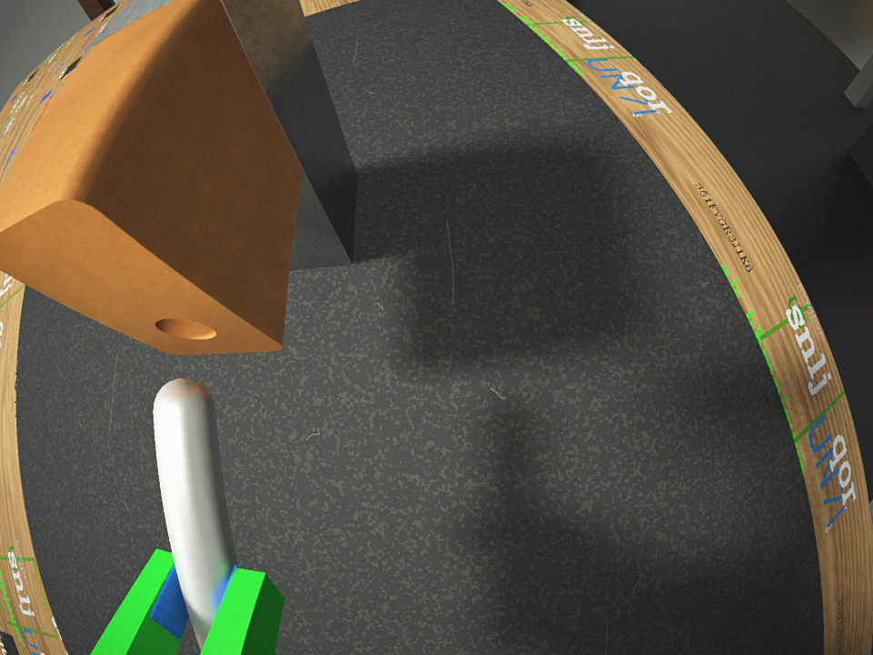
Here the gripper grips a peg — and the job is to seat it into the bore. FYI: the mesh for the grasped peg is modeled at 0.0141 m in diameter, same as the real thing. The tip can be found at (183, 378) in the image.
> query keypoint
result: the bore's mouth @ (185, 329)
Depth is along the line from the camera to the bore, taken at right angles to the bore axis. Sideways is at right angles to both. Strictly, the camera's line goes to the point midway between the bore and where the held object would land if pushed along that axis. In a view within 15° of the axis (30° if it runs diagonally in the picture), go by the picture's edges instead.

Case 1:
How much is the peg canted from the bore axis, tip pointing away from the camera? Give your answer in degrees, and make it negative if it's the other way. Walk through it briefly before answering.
If it were straight, the peg would be seen about 81° from end-on
It's seen about 84° from end-on
Its rear end leans 84 - 81 = 3° farther from the camera, so its tip points closer to the camera
So: -3
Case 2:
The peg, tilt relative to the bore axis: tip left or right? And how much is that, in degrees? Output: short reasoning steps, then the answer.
Tip at (183, 378)
30 mm back along its center line: (197, 520)
If it were straight, that would be at (181, 521)
The difference has a component of 16.8 px right
At about 4.57 px/mm, that's 16.8 / 4.57 = 3.7 mm
Its rear end leans asin(3.7 / 30) = 7° that way, so its tip points left
So: Left, 7°
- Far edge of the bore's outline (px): (184, 338)
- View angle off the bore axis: 74°
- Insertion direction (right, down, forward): [-0.05, -0.95, 0.31]
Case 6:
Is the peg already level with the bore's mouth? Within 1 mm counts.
No
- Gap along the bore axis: 10.8 mm
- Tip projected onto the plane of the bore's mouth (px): (189, 329)
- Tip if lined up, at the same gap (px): (179, 378)
